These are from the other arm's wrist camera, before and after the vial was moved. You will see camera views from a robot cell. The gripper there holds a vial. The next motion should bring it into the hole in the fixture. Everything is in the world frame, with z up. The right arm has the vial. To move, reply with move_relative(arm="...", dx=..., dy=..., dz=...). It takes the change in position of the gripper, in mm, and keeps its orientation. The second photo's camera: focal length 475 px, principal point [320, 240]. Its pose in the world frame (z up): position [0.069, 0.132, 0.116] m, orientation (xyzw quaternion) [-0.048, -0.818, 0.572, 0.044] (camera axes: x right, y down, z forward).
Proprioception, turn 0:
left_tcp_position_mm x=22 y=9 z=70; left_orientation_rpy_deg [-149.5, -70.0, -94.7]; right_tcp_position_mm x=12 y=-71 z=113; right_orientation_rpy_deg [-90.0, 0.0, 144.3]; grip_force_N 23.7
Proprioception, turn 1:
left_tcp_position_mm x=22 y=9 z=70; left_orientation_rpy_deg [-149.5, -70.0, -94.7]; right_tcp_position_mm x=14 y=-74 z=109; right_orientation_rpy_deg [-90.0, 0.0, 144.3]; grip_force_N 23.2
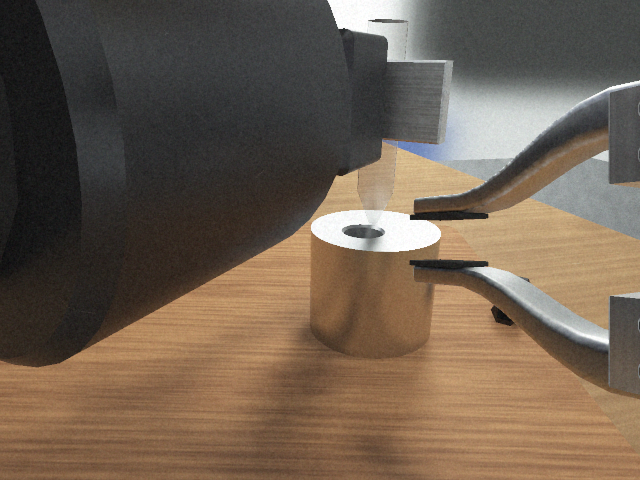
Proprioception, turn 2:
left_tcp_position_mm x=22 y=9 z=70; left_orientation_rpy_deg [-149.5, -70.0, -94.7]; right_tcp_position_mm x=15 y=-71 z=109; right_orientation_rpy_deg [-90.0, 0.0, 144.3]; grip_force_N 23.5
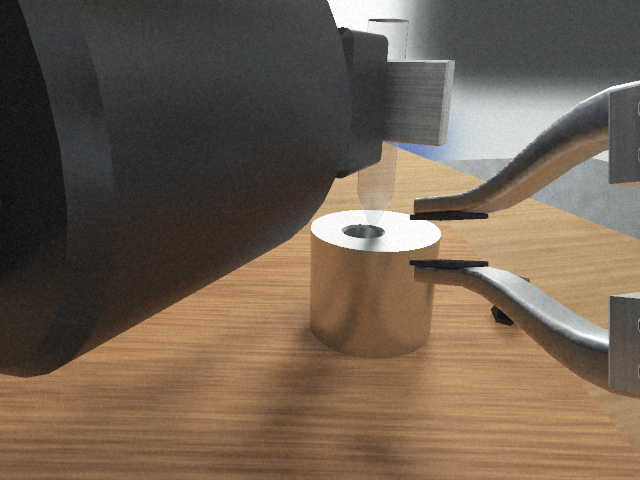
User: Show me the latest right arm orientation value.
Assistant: [-90.0, 0.0, 144.3]
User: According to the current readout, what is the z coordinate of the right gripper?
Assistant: 109
